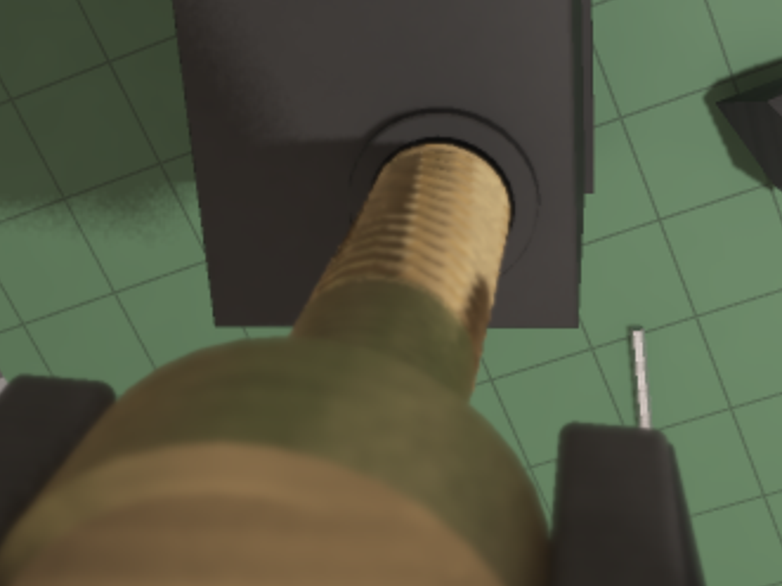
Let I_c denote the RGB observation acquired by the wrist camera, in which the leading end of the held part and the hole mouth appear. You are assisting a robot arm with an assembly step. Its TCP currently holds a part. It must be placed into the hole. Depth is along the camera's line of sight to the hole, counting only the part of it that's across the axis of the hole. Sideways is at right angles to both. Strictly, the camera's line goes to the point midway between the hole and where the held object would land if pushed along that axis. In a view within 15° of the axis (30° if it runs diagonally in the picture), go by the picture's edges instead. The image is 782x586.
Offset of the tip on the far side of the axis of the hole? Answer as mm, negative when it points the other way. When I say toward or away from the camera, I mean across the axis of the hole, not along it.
+0.1
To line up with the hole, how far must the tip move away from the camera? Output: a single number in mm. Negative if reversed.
-0.1
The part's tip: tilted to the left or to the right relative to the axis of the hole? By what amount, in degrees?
0°
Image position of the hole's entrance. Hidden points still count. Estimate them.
(441, 206)
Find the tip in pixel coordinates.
(441, 207)
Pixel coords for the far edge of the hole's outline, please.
(418, 268)
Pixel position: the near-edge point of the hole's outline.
(466, 141)
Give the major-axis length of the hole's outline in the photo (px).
147 px
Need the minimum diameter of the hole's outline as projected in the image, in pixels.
134 px
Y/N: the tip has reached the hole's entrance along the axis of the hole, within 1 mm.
Yes
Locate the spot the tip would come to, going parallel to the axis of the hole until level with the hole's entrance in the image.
(442, 206)
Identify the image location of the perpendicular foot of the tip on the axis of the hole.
(441, 206)
